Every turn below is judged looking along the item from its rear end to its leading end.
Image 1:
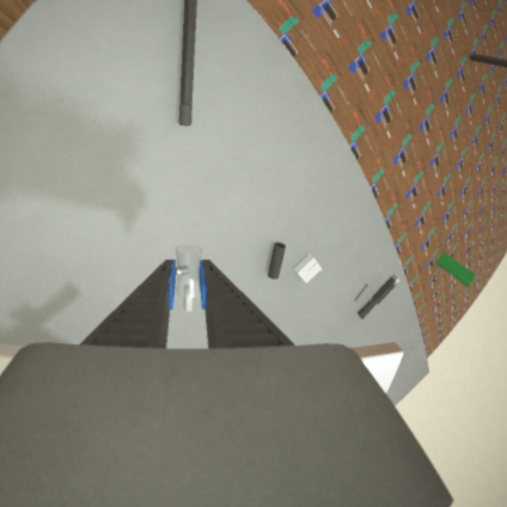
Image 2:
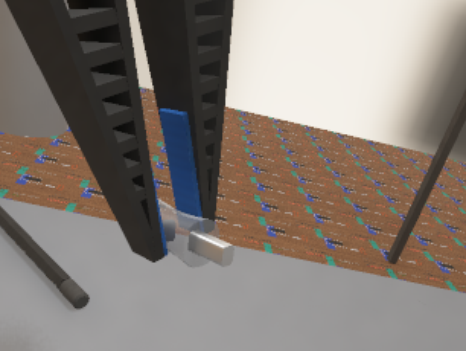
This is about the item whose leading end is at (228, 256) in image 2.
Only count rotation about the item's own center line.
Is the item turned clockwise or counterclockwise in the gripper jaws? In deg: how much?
17° counterclockwise
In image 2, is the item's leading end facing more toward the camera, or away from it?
toward
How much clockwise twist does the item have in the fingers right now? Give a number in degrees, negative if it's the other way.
-17
